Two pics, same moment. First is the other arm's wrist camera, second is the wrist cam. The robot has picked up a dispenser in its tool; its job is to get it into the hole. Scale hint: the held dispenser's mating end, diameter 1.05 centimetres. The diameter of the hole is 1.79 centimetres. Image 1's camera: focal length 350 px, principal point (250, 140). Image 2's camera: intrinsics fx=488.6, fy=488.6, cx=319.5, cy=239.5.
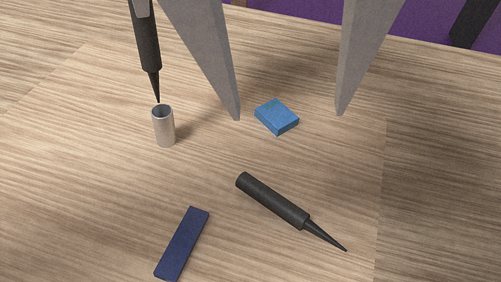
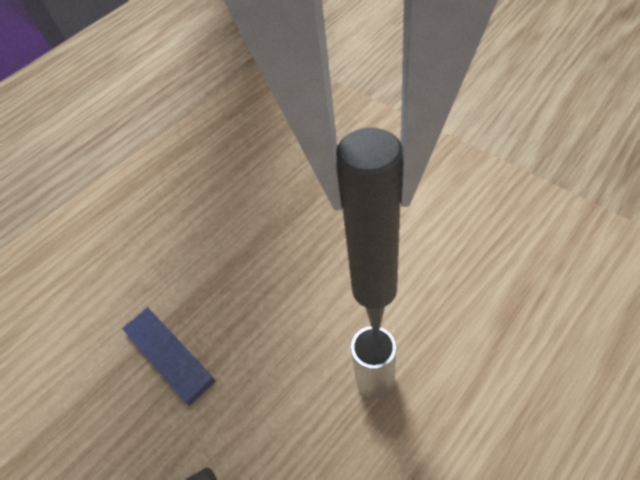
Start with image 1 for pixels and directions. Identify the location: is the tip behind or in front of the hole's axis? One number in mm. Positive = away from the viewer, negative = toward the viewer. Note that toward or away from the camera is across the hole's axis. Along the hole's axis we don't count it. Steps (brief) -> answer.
Image 1: tip at (158, 102), hole at (161, 110)
Image 2: tip at (376, 335), hole at (373, 346)
Let g be the gap along the axis, d the offset away from image 1's camera, and s the offset to the right in image 1
s ≈ -1.2 mm
In image 1 it looks 7.9 mm out along the axis: 0.72 g + 0.69 d = 7.9
In image 2 it looks 1.5 mm across the axis (right is positive): 0.99 d - 0.13 s = 1.5
Solving: g = 9.7 mm, d = 1.4 mm
Final answer: 1.4
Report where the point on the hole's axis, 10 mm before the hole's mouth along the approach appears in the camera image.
(160, 102)
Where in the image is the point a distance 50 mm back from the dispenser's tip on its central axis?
(150, 56)
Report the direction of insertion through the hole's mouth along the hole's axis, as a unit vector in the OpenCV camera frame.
[-0.07, 0.65, 0.76]
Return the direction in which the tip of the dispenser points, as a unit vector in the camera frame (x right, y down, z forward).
[-0.06, 0.65, 0.76]
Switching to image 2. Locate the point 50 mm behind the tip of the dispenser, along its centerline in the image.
(373, 275)
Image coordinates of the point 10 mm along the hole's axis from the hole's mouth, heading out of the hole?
(372, 337)
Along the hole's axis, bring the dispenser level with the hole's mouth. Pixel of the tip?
(376, 344)
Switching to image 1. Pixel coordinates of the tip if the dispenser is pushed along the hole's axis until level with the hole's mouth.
(160, 109)
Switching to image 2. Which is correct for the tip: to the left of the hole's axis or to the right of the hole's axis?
Right
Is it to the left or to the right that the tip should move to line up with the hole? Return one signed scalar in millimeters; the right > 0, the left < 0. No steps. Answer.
-1.5
